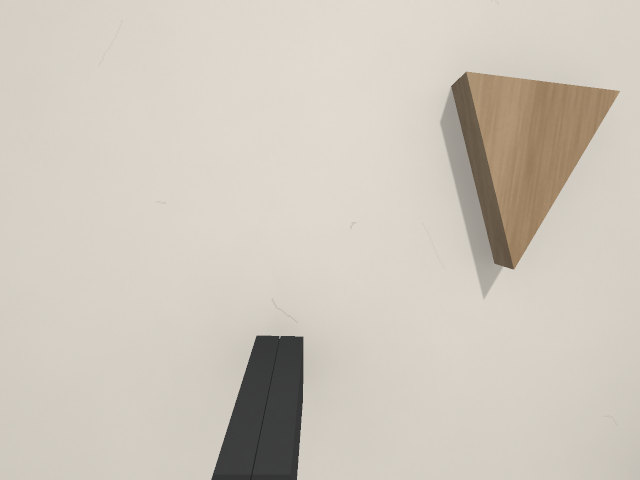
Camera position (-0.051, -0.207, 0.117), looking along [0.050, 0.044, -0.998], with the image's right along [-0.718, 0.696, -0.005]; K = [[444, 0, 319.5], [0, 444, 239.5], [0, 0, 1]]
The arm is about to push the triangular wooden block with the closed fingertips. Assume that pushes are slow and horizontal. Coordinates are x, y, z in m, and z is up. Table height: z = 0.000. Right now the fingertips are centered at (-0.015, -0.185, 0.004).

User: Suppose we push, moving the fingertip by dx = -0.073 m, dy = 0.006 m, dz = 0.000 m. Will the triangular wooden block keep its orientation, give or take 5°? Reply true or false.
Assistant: false
